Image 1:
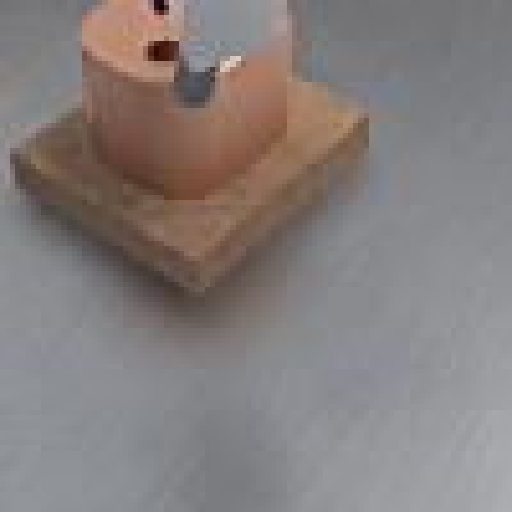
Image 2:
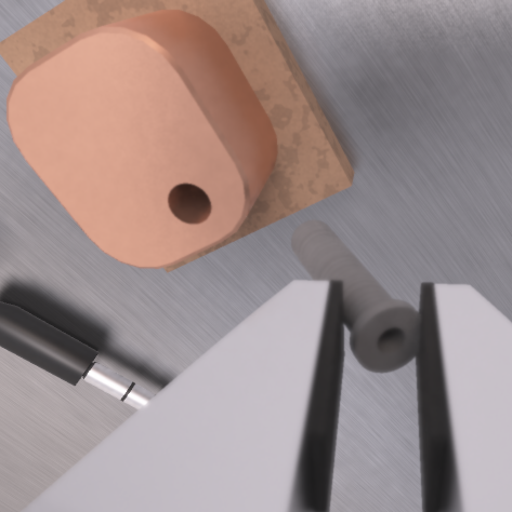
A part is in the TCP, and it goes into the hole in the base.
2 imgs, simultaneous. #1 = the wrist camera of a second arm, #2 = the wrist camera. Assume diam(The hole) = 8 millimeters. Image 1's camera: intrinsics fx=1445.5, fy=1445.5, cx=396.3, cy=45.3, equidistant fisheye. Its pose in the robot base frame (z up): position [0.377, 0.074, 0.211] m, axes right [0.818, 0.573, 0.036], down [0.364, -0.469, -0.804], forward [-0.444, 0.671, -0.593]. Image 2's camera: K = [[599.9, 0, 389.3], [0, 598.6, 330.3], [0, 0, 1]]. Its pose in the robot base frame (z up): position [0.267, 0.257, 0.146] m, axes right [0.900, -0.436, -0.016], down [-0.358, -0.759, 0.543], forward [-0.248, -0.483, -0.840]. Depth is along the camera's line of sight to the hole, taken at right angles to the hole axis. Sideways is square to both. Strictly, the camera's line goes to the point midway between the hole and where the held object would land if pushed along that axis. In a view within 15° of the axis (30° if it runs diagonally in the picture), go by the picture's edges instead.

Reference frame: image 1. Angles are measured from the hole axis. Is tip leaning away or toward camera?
away

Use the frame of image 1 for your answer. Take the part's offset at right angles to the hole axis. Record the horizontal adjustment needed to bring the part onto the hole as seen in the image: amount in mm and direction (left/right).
4.8 mm left

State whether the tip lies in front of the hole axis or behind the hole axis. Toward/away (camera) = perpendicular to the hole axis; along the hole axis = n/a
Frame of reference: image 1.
in front

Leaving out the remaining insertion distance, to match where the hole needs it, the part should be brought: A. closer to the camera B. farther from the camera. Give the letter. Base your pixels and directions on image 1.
B
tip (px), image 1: (193, 88)
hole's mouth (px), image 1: (164, 51)
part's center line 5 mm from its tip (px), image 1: (195, 75)
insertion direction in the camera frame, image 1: [-0.04, 0.80, 0.59]
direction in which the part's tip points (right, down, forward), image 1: [-0.22, 0.50, 0.84]
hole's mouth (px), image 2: (189, 204)
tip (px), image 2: (312, 240)
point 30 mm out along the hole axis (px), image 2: (127, 280)
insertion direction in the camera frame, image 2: [0.02, -0.54, 0.84]
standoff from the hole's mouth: 8.4 mm
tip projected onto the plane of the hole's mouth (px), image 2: (317, 221)
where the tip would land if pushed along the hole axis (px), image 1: (195, 124)
